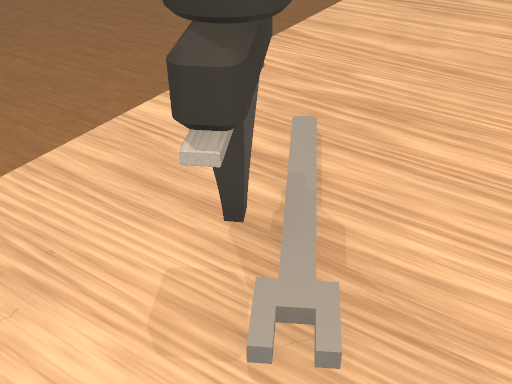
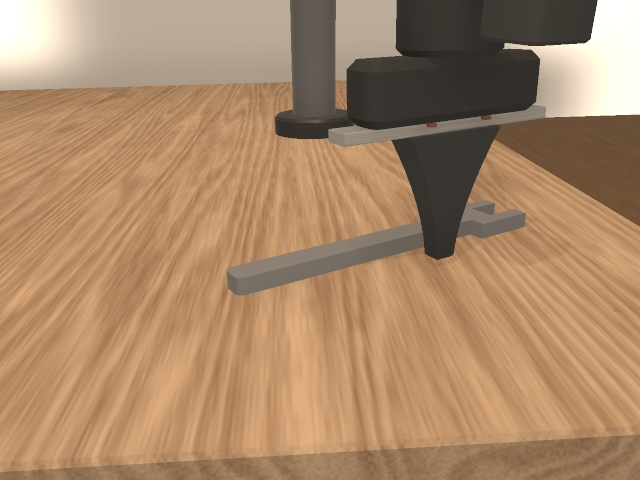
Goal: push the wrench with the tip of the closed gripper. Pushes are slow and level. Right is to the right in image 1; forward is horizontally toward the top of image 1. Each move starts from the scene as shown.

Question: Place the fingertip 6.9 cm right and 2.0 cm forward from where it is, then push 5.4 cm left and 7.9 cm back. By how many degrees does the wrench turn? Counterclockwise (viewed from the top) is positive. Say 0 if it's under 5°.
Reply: -13

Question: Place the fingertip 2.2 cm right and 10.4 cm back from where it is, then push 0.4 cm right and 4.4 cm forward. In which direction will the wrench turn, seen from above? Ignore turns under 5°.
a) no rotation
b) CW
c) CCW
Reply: a

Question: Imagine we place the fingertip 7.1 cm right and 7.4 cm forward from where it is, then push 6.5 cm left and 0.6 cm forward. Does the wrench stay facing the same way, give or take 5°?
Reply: No.

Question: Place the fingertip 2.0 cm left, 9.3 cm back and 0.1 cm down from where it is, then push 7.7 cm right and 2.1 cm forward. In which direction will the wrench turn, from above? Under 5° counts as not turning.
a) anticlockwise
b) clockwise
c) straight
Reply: a

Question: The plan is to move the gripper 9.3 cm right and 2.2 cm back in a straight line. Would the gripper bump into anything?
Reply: Yes.

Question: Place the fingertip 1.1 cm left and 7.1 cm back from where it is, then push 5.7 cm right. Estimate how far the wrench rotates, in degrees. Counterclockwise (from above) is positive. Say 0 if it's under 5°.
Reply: 20

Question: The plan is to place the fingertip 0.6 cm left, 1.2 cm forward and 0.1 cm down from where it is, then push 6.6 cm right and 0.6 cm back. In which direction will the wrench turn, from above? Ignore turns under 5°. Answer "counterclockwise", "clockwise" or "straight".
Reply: clockwise

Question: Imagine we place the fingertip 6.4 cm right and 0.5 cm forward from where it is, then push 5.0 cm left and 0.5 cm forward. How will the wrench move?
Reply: It slides, and turns counterclockwise by about 15° (seen from above).

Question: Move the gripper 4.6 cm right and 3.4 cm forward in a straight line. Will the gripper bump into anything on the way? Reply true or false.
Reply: true
